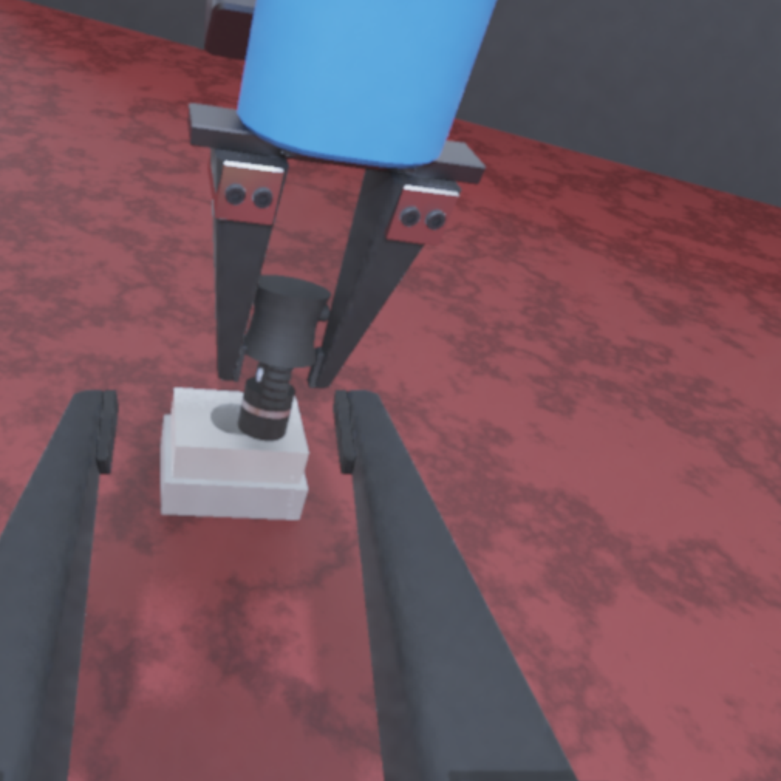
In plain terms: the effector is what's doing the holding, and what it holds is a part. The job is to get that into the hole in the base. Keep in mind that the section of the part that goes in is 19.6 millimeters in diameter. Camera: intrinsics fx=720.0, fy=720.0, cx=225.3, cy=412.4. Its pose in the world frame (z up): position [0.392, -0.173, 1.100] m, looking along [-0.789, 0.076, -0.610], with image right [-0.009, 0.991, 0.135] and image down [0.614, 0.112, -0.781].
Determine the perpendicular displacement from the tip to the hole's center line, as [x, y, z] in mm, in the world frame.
[-8.2, -10.0, 0.0]

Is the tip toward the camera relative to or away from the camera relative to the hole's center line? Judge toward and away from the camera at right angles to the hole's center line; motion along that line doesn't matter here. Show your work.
Tip at x=261, y=429, hole at x=235, y=418
Gap along the axis ≈ 2.4 mm
Pushed straight in, it lands at x=260, y=434
Its miss has a component of 10.5 px toward the camera
Scale that way ≈ 1.56 px/mm
Offset = 10.5 / 1.56 = 6.7 mm
=> Toward

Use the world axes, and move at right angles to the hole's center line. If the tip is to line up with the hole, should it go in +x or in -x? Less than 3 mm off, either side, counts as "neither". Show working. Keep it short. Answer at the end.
Move right ≈ -11.0 mm, along [0.14, 0.99, 0.00]
Move away from the camera ≈ 6.7 mm, along [-0.99, 0.14, 0.00]
x: -11.0 × 0.14 + 6.7 × -0.99 = -8.2 mm
=> -x

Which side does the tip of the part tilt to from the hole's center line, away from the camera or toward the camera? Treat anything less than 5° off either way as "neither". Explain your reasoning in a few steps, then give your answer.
Tip at x=261, y=429
50 mm back along its center line: x=287, y=308
If it were straight, that would be at x=285, y=320
The difference has a component of 15.4 px away from the camera
At about 1.38 px/mm, that's 15.4 / 1.38 = 11.2 mm
Its back end leans asin(11.2 / 50) = 13° that way, so its tip points toward the camera
=> Toward

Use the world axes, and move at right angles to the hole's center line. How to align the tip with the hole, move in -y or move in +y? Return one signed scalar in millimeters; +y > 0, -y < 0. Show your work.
Move right ≈ -11.0 mm, along [0.14, 0.99, 0.00]
Move away from the camera ≈ 6.7 mm, along [-0.99, 0.14, 0.00]
y: -11.0 × 0.99 + 6.7 × 0.14 = -10.0 mm
=> -10.0

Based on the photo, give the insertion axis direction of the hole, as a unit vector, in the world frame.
[0.00, 0.00, -1.00]

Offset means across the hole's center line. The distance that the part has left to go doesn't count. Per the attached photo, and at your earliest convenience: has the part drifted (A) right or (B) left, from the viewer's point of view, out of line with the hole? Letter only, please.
A

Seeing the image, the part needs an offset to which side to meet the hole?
The left

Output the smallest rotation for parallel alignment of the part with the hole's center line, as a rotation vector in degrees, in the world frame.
[2, 13, 0]
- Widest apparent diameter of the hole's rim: 51 px
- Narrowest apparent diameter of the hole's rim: 31 px
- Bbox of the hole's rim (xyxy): [210, 403, 260, 435]
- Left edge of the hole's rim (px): x=210, y=413
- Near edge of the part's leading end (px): x=259, y=440
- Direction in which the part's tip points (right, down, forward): [-0.17, 0.89, 0.42]
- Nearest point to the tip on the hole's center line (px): x=236, y=414
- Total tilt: 13°
